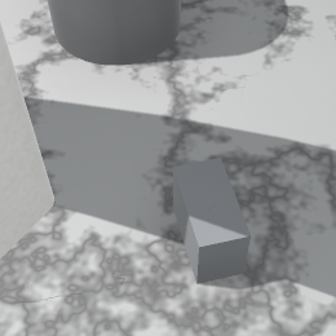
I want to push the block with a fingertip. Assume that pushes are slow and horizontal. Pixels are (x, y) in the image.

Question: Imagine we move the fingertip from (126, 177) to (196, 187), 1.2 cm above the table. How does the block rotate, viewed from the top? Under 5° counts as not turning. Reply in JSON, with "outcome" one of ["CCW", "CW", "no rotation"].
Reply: {"outcome": "CW"}
